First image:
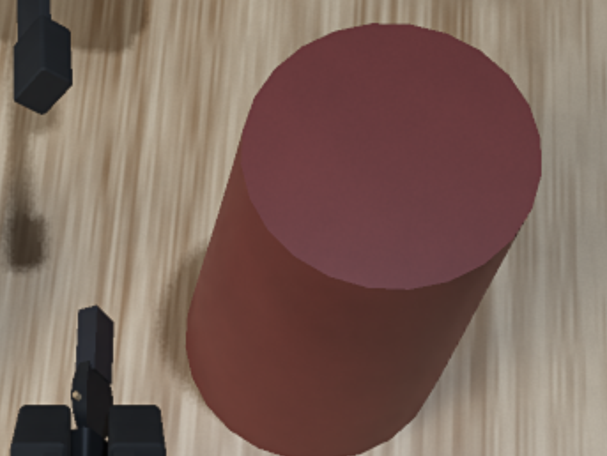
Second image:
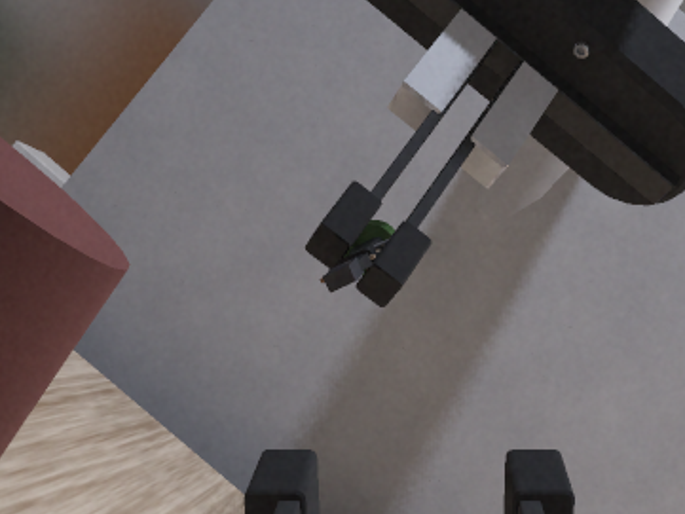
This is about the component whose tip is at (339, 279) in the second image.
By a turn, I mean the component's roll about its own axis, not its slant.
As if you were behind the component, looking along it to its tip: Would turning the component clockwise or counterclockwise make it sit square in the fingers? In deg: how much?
clockwise, 28°
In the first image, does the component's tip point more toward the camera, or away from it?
away
